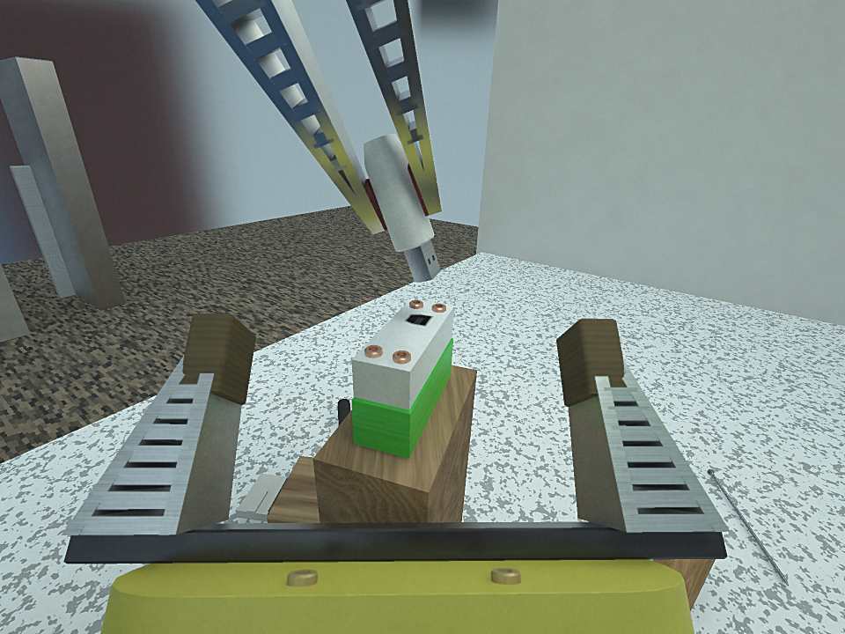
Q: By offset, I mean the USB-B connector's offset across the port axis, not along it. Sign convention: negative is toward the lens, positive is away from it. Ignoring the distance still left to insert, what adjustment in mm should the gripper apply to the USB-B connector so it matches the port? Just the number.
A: 4

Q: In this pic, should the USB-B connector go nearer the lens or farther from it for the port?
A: Farther

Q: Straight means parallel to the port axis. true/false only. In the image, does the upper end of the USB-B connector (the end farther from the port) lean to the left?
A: true

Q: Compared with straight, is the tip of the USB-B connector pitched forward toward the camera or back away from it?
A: The tip is pitched forward toward the camera.

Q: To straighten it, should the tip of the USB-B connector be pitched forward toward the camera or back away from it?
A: The tip should be pitched back away from the camera.

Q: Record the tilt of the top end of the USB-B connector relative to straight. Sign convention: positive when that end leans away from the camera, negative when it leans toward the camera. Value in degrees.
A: 4.4°

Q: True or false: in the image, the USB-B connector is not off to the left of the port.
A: True
